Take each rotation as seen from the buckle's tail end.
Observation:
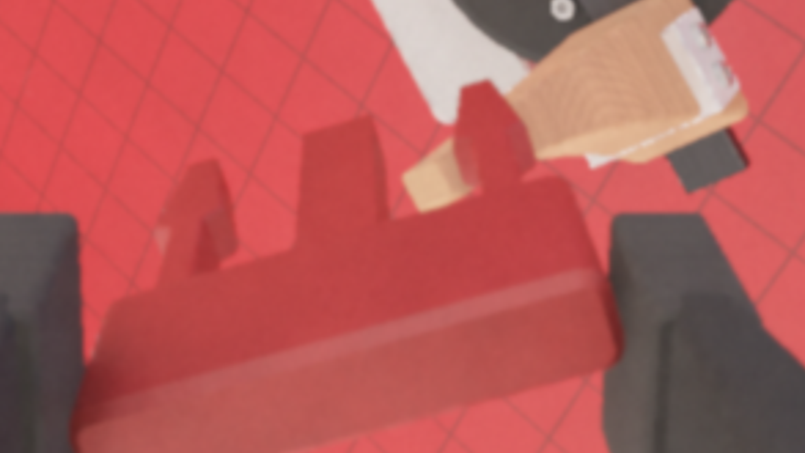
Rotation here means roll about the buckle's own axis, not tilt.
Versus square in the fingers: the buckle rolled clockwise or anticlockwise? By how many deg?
17° anticlockwise

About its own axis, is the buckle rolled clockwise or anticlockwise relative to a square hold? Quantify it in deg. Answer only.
17° anticlockwise
